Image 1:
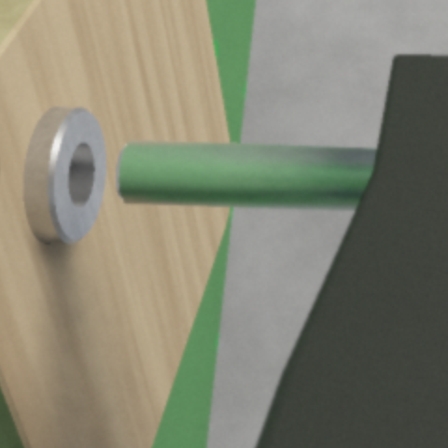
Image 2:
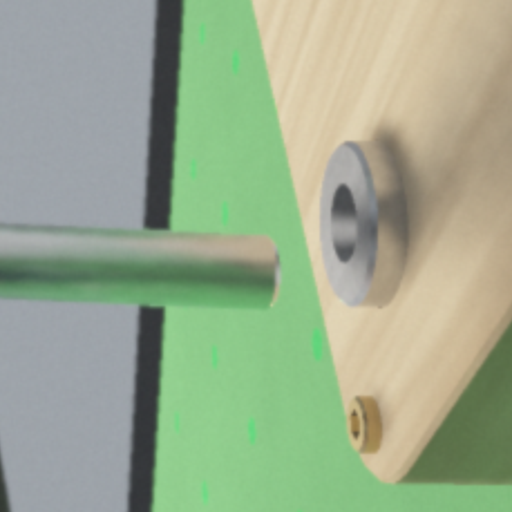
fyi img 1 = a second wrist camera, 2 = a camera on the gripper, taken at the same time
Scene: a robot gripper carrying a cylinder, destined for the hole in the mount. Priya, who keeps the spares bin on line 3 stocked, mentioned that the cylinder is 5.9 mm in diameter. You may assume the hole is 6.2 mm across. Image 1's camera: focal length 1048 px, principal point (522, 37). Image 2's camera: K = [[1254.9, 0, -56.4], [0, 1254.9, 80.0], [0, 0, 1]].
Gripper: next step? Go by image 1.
Move the cylinder 4.0 mm away from the camera. Then slide it straight in.
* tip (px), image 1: (124, 171)
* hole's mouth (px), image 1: (81, 175)
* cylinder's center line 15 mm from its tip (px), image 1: (289, 177)
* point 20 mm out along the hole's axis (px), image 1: (292, 178)
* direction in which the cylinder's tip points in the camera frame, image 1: [-1.00, -0.04, -0.04]
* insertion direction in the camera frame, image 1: [-1.00, -0.02, -0.01]
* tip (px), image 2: (271, 273)
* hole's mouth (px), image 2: (343, 223)
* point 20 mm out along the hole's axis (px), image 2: (87, 219)
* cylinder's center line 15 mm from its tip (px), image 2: (80, 264)
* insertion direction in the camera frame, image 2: [1.00, 0.02, 0.01]
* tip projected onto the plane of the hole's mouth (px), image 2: (341, 274)
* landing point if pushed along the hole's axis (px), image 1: (64, 170)
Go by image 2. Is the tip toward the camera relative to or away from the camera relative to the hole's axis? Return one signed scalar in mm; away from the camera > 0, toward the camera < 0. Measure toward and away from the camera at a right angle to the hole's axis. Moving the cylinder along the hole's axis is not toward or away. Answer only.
0.9
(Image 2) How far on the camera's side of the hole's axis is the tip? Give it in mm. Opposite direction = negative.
-0.9
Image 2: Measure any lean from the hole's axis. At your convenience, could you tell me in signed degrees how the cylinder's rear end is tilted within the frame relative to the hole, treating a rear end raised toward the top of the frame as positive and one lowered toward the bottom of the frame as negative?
+2°
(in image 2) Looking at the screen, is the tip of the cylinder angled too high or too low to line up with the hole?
Too low
